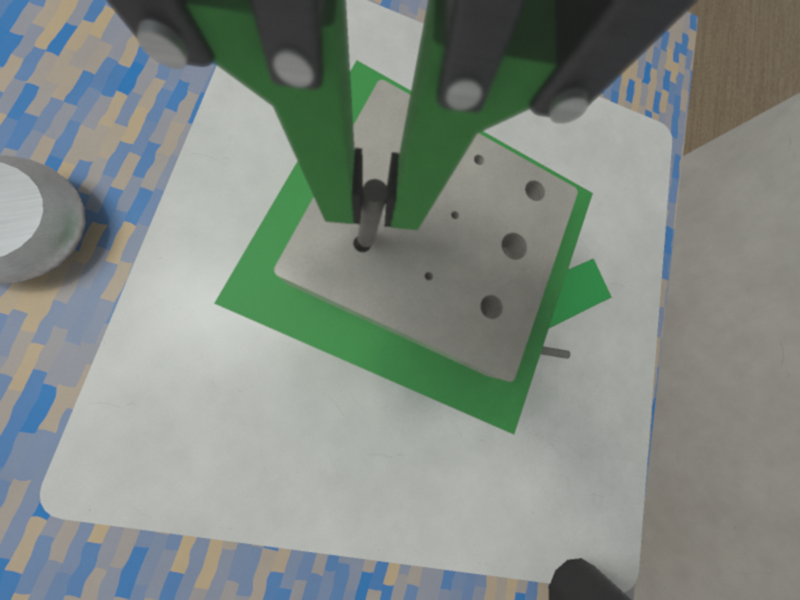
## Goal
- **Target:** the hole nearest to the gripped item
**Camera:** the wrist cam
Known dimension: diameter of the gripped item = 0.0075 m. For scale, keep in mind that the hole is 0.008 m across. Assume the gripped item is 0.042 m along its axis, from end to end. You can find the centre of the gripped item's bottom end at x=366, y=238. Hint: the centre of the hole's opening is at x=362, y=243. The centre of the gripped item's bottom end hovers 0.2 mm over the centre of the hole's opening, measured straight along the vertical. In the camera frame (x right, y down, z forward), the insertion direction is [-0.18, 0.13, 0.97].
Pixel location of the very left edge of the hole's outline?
x=353, y=241

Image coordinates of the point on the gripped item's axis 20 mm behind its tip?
x=369, y=220

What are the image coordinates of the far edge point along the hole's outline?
x=363, y=235

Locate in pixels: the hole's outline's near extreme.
x=360, y=252

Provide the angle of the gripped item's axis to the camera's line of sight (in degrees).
20

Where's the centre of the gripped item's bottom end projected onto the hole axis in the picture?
x=362, y=243

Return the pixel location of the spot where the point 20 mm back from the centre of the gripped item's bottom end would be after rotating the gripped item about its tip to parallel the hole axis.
x=369, y=220

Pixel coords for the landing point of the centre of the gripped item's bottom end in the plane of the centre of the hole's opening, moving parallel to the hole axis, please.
x=366, y=239

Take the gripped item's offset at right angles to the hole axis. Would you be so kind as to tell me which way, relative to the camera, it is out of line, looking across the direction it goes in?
Away from the camera

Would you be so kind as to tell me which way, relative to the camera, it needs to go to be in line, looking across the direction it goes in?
Toward the camera

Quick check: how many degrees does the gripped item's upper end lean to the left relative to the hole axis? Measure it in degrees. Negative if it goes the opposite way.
0

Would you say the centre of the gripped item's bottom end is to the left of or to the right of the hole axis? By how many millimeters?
1.2 mm right

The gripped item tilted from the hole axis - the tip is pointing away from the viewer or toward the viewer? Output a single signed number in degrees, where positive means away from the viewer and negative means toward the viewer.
0

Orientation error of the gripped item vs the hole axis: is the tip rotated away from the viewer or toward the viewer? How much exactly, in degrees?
0°
